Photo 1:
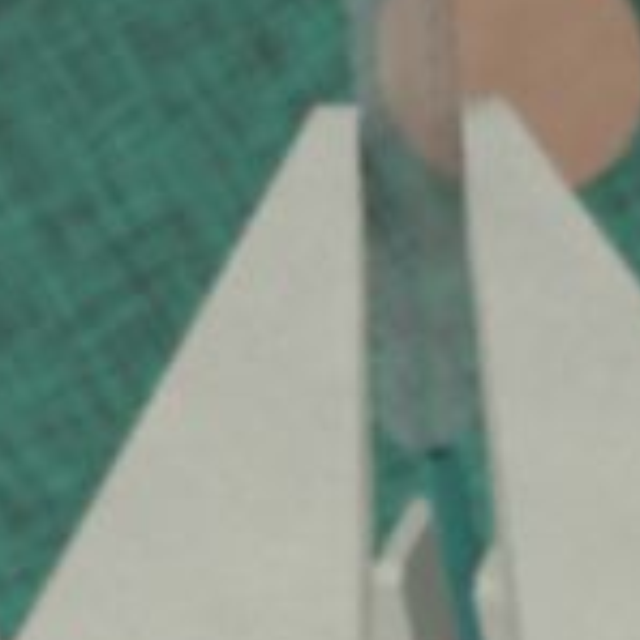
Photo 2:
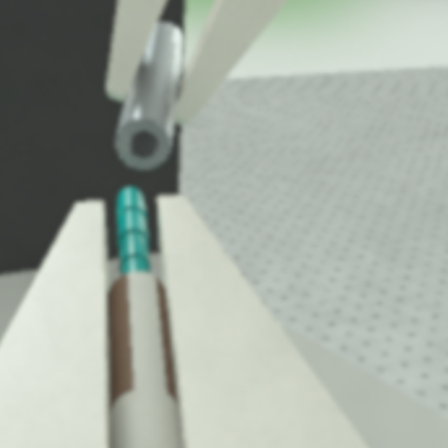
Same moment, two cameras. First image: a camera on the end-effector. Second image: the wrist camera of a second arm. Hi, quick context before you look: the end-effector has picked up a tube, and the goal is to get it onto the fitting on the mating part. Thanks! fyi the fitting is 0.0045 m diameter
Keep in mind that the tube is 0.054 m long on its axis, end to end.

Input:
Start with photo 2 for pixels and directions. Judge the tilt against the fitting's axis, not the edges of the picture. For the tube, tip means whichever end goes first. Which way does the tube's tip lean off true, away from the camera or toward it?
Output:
Toward

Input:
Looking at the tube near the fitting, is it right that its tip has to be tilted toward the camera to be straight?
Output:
No

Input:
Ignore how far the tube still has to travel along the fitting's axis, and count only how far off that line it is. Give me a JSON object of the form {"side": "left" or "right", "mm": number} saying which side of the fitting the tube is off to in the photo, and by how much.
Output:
{"side": "right", "mm": 2.7}

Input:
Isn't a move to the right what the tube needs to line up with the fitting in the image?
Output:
No

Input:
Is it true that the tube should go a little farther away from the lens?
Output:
Yes

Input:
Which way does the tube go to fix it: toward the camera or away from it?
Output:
Away from the camera, 5.0 mm.

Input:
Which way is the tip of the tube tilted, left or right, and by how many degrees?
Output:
Left, 6 degrees

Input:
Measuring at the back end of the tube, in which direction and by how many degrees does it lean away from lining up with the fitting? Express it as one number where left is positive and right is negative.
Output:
-6°

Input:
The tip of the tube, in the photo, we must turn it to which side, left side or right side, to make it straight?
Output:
right
